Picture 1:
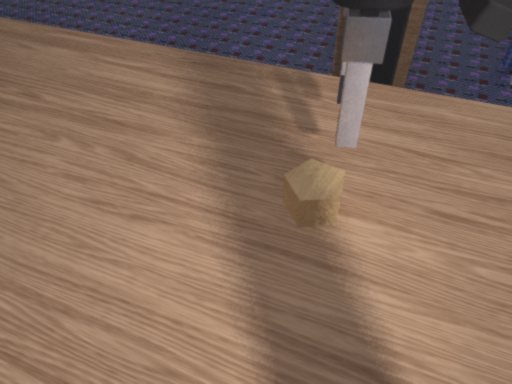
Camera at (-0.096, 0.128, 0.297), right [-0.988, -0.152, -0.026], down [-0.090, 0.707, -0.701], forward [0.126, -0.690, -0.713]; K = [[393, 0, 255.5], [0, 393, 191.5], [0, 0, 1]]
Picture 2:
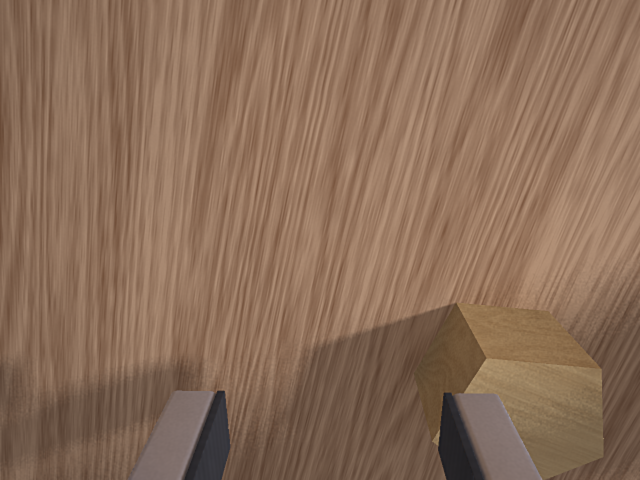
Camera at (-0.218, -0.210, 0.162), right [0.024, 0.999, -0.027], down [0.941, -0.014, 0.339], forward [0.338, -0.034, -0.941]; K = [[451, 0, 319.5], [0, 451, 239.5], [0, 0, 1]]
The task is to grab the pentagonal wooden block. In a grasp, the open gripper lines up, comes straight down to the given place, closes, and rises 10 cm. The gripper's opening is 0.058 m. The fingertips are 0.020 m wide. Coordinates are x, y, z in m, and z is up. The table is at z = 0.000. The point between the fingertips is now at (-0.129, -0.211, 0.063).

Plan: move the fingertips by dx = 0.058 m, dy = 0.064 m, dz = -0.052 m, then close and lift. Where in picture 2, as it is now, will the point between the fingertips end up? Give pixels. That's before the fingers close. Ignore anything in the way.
(487, 442)

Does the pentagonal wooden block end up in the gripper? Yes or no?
No
